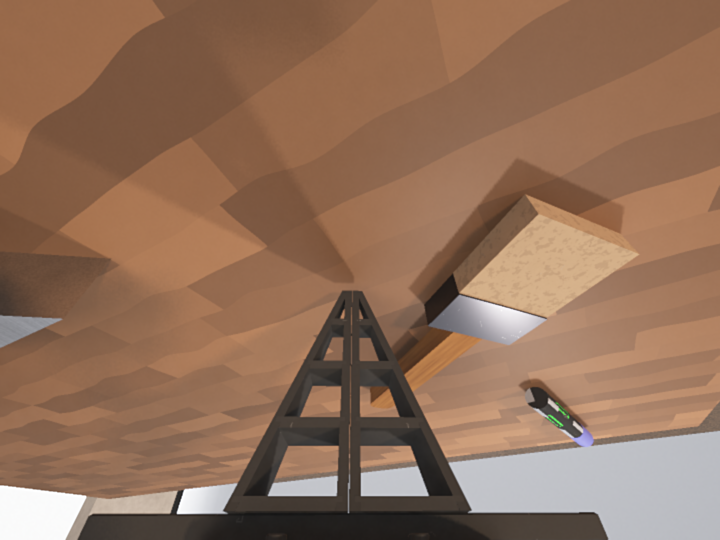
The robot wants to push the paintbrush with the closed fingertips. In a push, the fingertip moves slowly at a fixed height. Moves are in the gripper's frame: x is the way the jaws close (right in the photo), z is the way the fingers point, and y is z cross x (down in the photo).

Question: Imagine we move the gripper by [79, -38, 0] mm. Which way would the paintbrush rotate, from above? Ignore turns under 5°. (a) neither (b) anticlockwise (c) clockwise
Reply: c
